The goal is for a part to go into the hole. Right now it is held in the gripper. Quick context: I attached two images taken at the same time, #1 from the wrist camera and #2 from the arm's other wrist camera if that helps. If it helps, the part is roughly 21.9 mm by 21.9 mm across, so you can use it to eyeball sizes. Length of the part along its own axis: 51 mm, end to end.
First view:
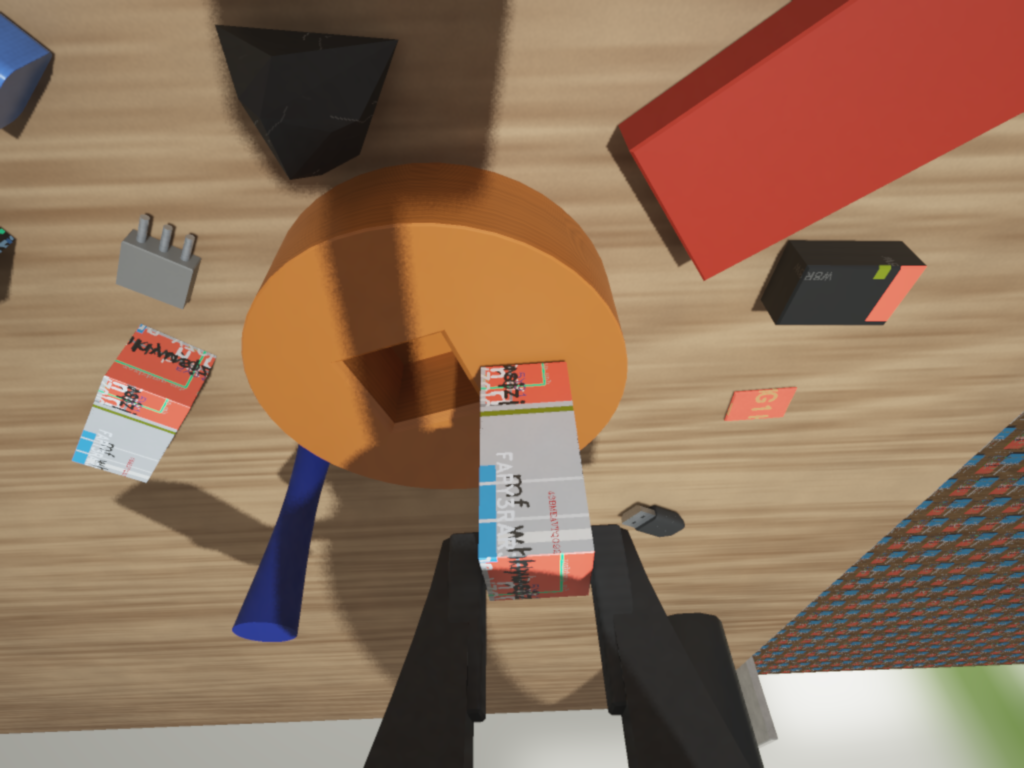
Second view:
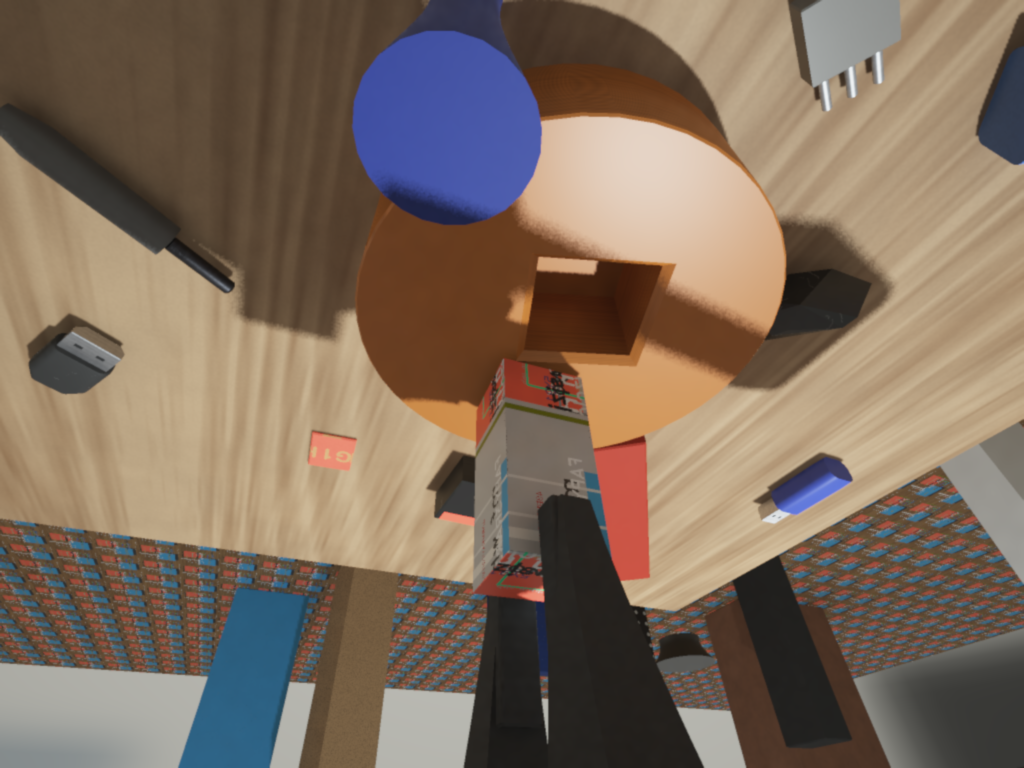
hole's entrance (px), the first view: (414, 387)
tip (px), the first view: (525, 392)
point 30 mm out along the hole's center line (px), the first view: (402, 484)
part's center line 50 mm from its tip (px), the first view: (537, 574)
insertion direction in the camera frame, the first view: [-0.03, -0.73, 0.68]
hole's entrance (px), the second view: (589, 316)
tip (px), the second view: (527, 394)
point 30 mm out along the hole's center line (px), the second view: (609, 414)
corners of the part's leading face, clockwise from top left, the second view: (503, 357), (581, 377), (547, 425), (476, 410)
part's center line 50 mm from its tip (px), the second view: (539, 575)
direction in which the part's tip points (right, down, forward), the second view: [-0.03, -0.73, 0.68]
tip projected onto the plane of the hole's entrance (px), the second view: (527, 391)
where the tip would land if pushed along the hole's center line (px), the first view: (525, 389)

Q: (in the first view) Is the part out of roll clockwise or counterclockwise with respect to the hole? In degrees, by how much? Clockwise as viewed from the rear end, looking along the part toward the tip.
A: clockwise, 15 degrees

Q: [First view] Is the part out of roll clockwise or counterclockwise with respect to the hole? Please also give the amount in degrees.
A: clockwise, 15 degrees

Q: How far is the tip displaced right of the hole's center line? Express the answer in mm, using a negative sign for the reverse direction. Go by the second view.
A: -18.1

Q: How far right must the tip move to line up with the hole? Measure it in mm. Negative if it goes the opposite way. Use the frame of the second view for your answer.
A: 18.1

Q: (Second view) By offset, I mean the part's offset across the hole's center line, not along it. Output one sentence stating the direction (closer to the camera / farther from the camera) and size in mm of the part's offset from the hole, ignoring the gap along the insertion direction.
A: The part is 23.7 mm farther from the camera.

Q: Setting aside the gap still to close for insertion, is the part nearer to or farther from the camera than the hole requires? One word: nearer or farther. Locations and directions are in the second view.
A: farther
